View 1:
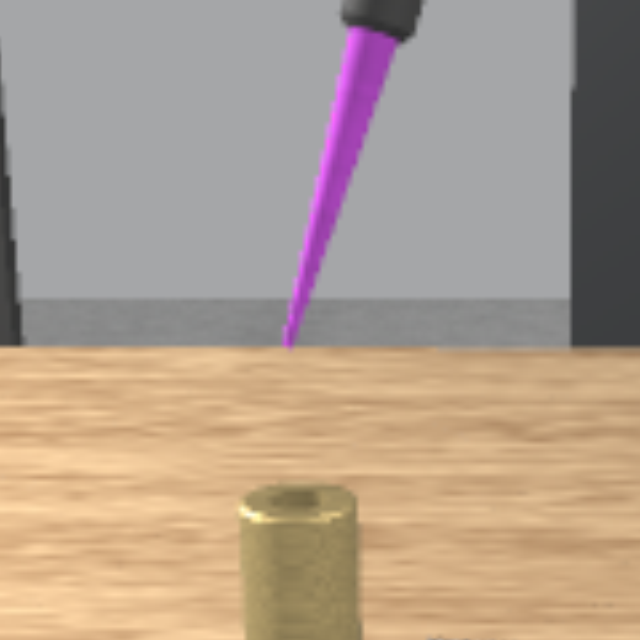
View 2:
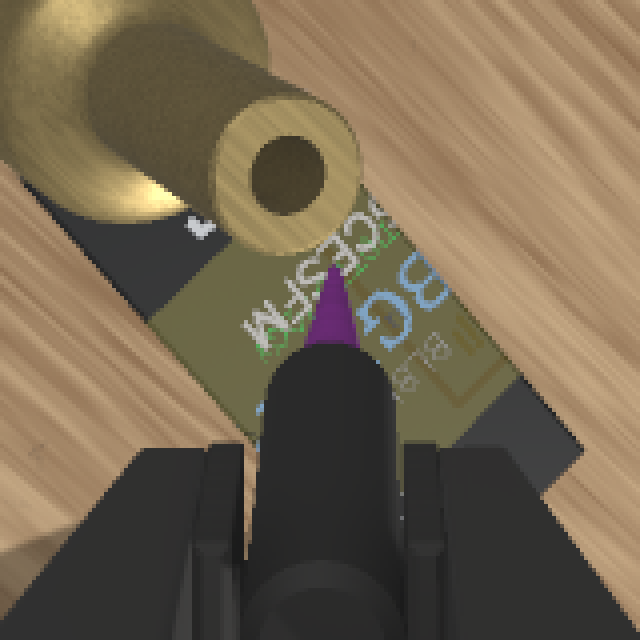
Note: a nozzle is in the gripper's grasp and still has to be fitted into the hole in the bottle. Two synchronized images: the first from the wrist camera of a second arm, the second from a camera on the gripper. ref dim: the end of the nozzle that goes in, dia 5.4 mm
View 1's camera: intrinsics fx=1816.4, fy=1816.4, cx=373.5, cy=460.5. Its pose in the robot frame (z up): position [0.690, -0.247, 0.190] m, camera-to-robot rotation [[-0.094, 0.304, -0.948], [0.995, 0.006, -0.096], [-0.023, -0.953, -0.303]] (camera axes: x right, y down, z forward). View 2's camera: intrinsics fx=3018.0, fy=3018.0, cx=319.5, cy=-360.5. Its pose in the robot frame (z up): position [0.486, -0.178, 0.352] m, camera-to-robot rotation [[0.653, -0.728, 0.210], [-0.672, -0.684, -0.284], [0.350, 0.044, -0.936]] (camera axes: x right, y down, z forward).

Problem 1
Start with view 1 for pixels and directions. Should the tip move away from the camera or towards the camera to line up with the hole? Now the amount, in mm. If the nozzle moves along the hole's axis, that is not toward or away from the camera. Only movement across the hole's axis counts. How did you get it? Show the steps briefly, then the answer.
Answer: View 1: tip at [287, 347], hole at [297, 499]
View 2: tip at [334, 271], hole at [287, 175]
Let g be the gap along the axis, d the offset away from view 1's camera, and s the offset to the right in view 1
s ≈ -0.5 mm
In view 1 it looks 16.6 mm out along the axis: 0.95 g + 0.32 d = 16.6
In view 2 it looks 4.3 mm across the axis (down is positive): 1.0 d - 0.04 s = 4.3
Solving: g = 16.0 mm, d = 4.3 mm
Answer: 4.3 mm towards

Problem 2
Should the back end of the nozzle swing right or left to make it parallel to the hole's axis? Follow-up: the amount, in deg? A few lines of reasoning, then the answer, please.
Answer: Tip at [287, 347]
30 mm back along its center line: [361, 78]
If it were straight, that would be at [276, 67]
The difference has a component of 86.5 px right
At about 9.46 px/mm, that's 86.5 / 9.46 = 9.1 mm
Its back end leans asin(9.1 / 30) = 18° that way, so its tip points left
Answer: 18° left

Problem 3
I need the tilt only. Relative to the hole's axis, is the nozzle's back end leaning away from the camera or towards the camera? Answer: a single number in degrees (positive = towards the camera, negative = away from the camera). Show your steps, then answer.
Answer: If it were straight, the nozzle would be seen about 76° from end-on
It's seen about 88° from end-on
Its back end leans 88 - 76 = 12° away from the camera, so its tip points towards the camera
Answer: -12

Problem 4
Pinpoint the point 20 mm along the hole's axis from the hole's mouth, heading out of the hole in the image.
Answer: [291, 321]

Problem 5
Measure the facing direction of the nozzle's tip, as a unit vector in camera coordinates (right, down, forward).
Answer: [-0.27, 0.96, 0.08]

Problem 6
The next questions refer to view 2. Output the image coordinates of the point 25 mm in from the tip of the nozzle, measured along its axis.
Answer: [331, 361]

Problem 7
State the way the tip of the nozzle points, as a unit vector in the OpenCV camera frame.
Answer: [0.01, -0.03, 1.00]

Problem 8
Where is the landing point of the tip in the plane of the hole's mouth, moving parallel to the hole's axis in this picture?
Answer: [263, 223]

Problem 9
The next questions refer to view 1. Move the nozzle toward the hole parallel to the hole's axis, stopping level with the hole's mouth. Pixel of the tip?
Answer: [292, 487]
